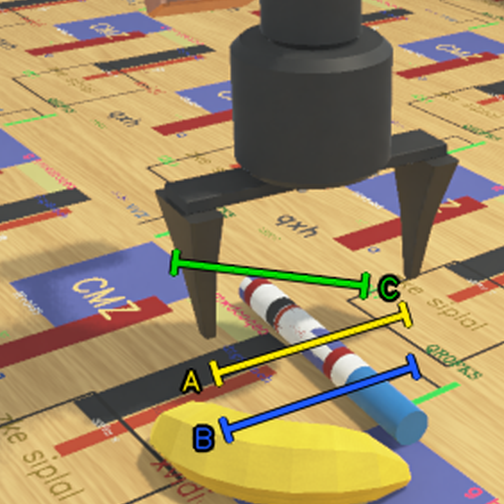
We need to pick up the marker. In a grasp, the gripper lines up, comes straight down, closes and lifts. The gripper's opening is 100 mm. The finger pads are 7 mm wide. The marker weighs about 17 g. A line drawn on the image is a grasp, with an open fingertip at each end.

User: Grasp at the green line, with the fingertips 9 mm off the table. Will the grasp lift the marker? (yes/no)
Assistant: no
